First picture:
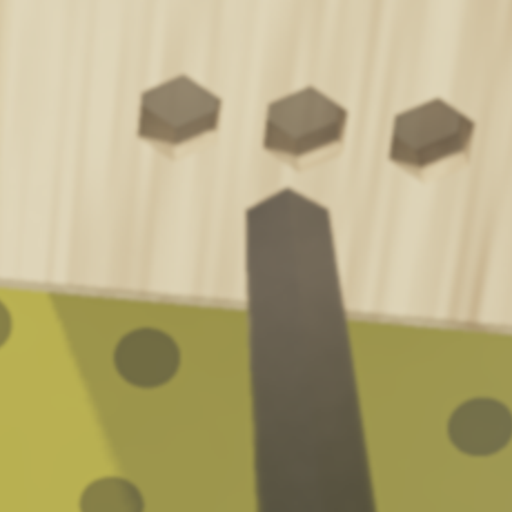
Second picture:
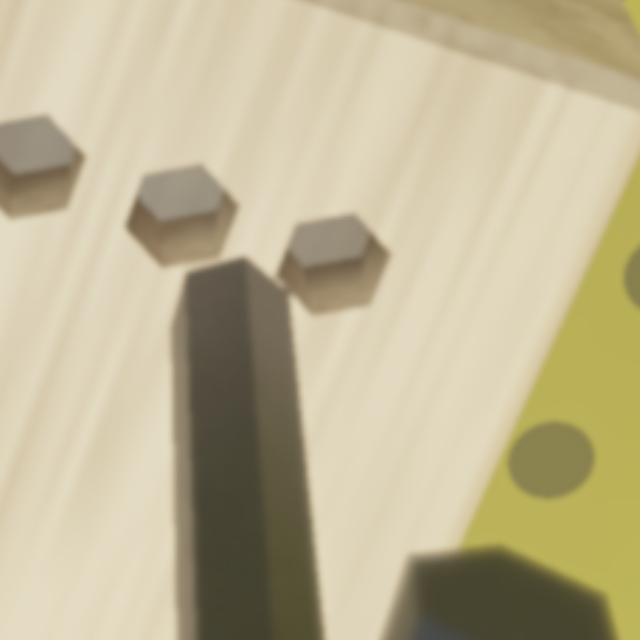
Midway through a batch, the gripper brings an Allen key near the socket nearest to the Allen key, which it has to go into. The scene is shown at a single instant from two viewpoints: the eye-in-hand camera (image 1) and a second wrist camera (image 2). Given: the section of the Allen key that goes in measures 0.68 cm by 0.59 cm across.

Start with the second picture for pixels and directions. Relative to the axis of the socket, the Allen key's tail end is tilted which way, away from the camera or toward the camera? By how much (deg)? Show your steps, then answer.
Tip at (229, 306)
30 mm back along its center line: (246, 590)
If it were straight, that would be at (251, 567)
The difference has a component of 23.0 px away from the camera
At about 19.48 px/mm, that's 23.0 / 19.48 = 1.2 mm
Its tail end leans asin(1.2 / 30) = 2° that way, so its tip points toward the camera
Final answer: Away, 2°

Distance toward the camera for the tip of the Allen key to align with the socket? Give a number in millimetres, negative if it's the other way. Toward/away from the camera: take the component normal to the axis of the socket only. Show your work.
The second picture: tip at (229, 306), socket at (181, 216)
The first picture: tip at (286, 230), socket at (305, 129)
Let g be the gap along the axis, d the offset away from the second picture's camera, and s the offset to the right in the second picture
s ≈ 2.4 mm
In the second picture it looks 5.0 mm out along the axis: 0.36 g + 0.93 d - 0.02 s = 5.0
In the first picture it looks 6.8 mm out along the axis: 0.33 g - 0.93 d + 0.16 s = 6.8
Solving: g = 16.6 mm, d = -1.0 mm
Final answer: -1.0

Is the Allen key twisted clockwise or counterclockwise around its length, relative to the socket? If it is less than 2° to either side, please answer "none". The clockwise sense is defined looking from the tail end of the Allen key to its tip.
Counterclockwise

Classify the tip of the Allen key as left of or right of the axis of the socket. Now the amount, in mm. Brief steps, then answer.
Tip at (229, 306), socket at (181, 216)
Gap along the axis ≈ 16.6 mm
Pushed straight in, it lands at (220, 197)
Its miss has a component of 40.1 px right
Scale that way ≈ 16.84 px/mm
Offset = 40.1 / 16.84 = 2.4 mm
Final answer: Right, 2.4 mm

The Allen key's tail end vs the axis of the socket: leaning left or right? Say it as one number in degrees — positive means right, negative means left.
-1

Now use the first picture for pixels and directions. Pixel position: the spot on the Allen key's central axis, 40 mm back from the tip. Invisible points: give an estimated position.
(311, 478)

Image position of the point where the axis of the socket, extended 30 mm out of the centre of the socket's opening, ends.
(325, 283)

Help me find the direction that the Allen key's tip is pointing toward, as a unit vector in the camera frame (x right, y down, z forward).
[0.06, -0.39, 0.92]

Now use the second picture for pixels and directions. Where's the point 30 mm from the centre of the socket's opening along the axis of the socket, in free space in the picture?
(192, 432)

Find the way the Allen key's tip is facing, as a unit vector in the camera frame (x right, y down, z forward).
[0.06, -0.51, 0.86]

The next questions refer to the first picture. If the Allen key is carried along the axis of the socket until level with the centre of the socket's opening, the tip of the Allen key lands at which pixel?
(278, 150)

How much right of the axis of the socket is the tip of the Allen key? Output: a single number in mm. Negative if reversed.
-2.2
